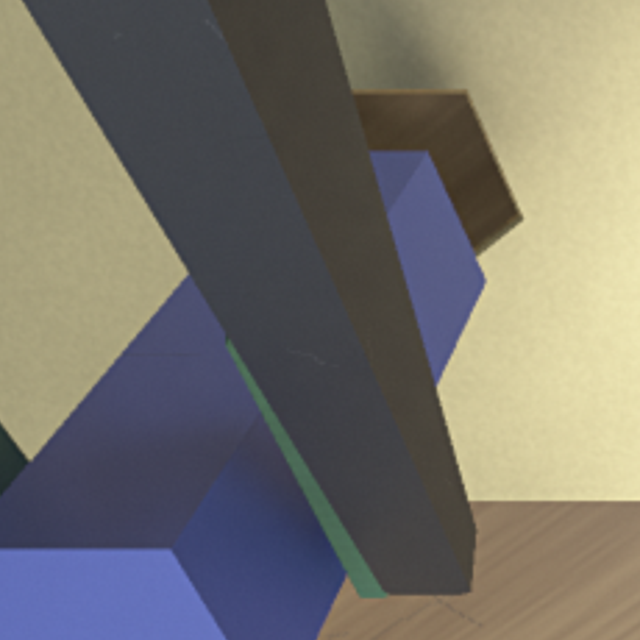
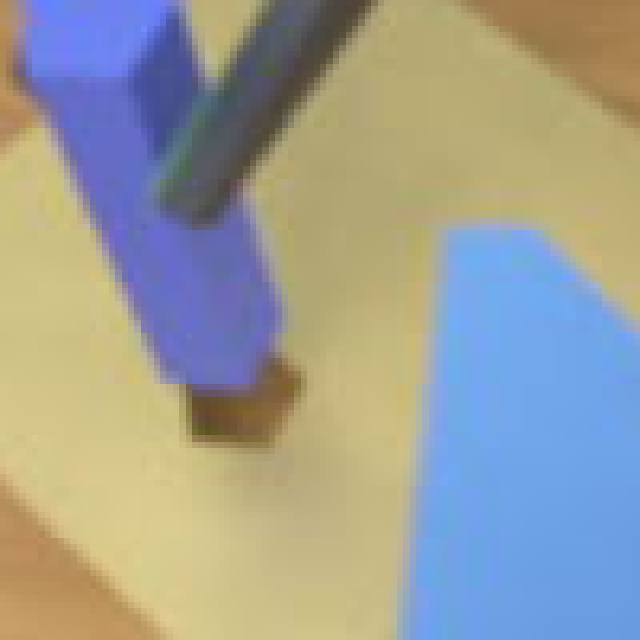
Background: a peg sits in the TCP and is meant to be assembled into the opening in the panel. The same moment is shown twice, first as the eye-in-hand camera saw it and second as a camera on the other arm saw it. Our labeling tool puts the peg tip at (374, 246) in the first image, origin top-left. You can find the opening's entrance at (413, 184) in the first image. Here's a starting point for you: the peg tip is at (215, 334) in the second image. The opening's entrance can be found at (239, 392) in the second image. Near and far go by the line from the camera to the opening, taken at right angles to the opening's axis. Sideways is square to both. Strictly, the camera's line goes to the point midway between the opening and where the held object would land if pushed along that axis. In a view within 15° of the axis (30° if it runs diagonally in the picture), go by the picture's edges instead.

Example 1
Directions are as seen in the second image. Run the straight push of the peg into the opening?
Yes. It's lined up and straight, so guide it straight in.
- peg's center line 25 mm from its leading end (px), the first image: (308, 350)
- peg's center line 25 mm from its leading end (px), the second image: (179, 244)
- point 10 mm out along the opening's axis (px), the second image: (226, 360)
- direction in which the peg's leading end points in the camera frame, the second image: [0.01, 0.47, 0.88]
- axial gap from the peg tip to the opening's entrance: 18 mm
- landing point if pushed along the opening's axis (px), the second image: (238, 392)
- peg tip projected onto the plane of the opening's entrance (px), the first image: (413, 186)
